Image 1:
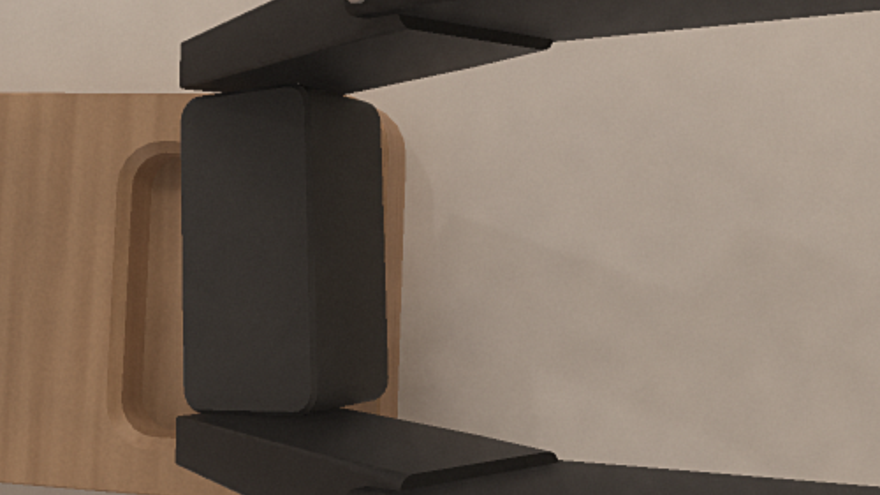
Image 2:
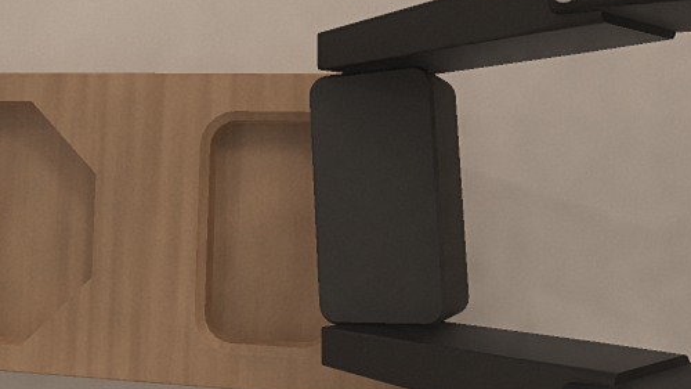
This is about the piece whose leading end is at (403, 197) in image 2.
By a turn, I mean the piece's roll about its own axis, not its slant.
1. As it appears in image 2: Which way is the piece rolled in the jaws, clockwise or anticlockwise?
anticlockwise
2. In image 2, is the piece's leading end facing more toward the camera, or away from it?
away
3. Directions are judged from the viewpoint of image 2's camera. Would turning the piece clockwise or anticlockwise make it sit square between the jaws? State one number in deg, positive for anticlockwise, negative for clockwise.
-2
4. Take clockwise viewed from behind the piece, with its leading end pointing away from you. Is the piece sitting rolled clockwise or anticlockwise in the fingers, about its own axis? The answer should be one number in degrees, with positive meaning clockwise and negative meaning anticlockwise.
-2
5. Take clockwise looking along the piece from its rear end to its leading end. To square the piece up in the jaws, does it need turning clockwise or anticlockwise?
clockwise
